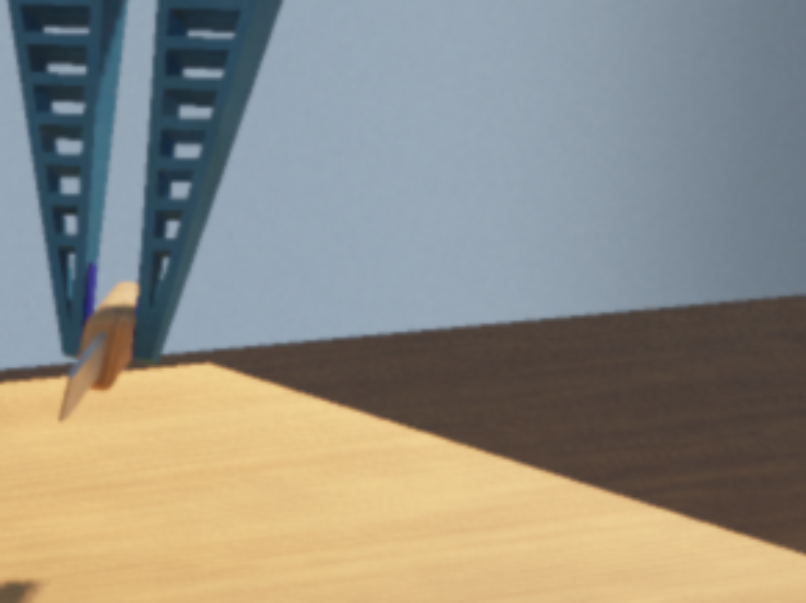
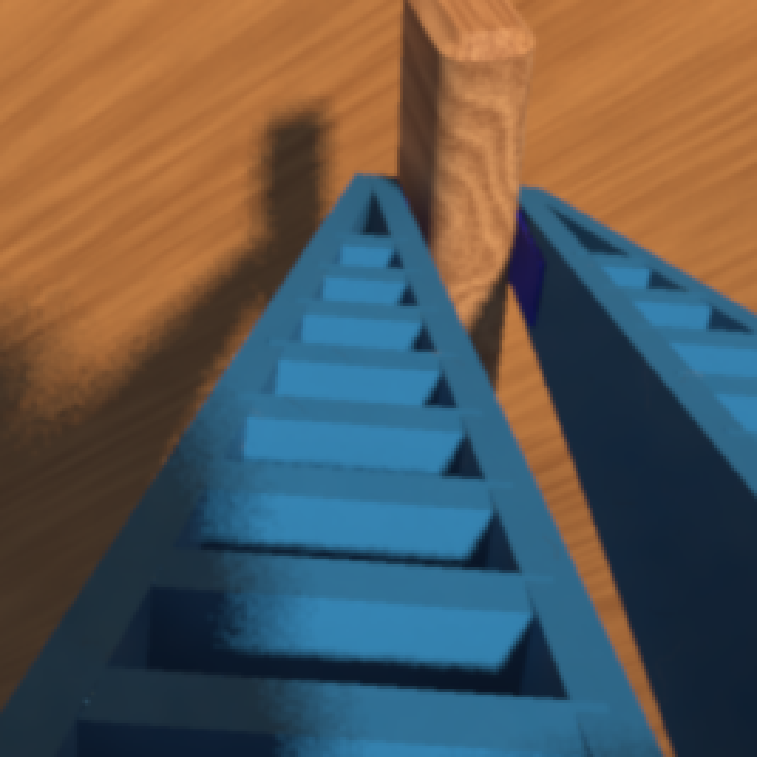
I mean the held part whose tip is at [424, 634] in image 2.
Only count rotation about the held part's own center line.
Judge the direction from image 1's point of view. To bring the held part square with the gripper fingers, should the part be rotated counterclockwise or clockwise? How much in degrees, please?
12 degrees counterclockwise

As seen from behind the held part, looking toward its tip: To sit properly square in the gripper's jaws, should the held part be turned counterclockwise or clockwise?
clockwise
